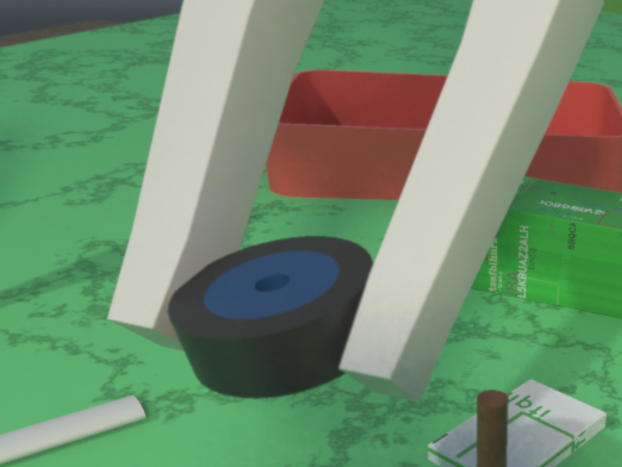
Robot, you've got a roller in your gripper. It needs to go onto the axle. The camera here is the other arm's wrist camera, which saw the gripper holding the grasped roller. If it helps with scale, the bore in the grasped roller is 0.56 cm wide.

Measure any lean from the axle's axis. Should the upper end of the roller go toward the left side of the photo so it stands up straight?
No

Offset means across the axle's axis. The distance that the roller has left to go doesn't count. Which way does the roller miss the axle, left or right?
left

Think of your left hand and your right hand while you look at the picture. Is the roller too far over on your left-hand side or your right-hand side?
It's too far over on the left-hand side.

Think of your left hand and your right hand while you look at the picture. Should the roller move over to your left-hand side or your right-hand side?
It should move over to the right-hand side.

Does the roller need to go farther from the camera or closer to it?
Closer to the camera, by 13 mm.

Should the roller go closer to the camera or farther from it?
Closer

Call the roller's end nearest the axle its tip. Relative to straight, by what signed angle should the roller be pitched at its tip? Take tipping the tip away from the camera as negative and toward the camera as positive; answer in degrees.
+2.7°

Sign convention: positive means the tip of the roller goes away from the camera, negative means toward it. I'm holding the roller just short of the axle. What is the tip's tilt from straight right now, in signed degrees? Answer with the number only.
2.7
